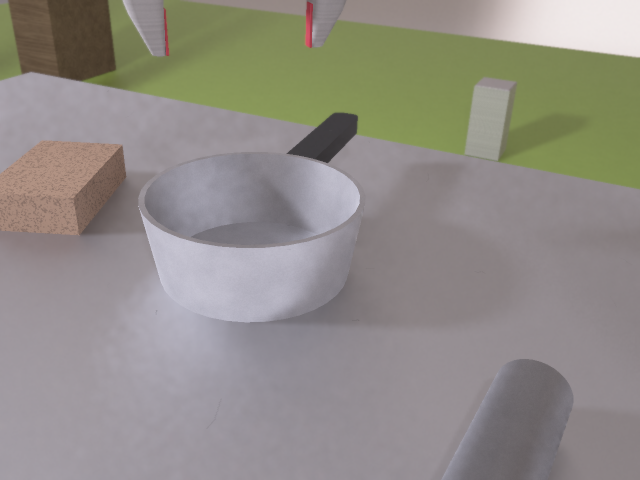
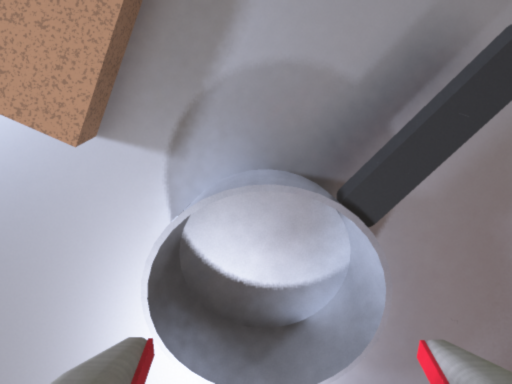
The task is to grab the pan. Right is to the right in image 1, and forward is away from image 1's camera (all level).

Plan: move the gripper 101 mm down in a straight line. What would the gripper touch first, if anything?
The pan
